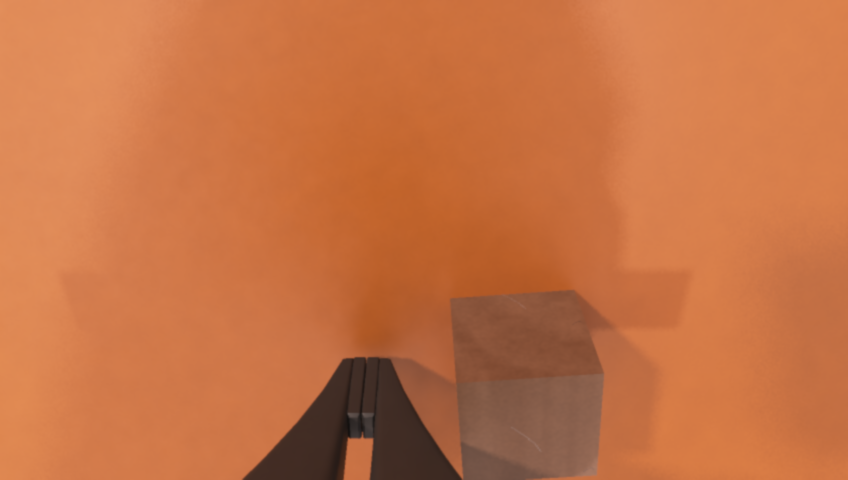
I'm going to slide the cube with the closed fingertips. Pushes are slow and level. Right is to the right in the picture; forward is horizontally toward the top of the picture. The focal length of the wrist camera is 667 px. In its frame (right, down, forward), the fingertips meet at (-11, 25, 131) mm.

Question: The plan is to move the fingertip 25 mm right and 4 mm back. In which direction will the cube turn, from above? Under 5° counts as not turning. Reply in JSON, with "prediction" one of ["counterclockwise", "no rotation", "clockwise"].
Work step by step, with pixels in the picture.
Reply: The push goes from (367, 367) to (491, 383).
In the picture, it goes mostly right.
The center of mass is at (520, 383). Projected to the push's height, it's at (515, 355).
The push's line passes below the center of mass.
Pushing right, below the center of mass, turns it counterclockwise.
Answer: {"prediction": "counterclockwise"}

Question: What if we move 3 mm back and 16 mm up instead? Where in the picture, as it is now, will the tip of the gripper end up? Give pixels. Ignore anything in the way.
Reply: (361, 441)

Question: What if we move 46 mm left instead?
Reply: (131, 369)
